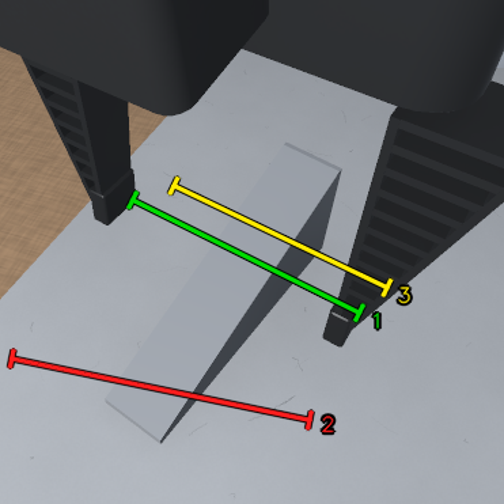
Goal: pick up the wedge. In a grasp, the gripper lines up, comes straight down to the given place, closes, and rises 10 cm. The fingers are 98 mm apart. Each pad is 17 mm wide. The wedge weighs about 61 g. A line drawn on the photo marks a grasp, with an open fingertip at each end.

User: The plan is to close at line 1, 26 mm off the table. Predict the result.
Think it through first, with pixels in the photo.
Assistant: Open fingertips: (132, 200) and (359, 312)
Way in: clear.
The fingers overlap it by 7 mm from their tips.
Width at the pads: 25 mm
Once gripped, the pads press on it about 5° from head-on.
Weight: about 61 g
Center of mass: (251, 266), 4 mm horizontally from the middle of where it's gripped
The pads can hold that.
Answer: It's held firmly, and lifts cleanly.
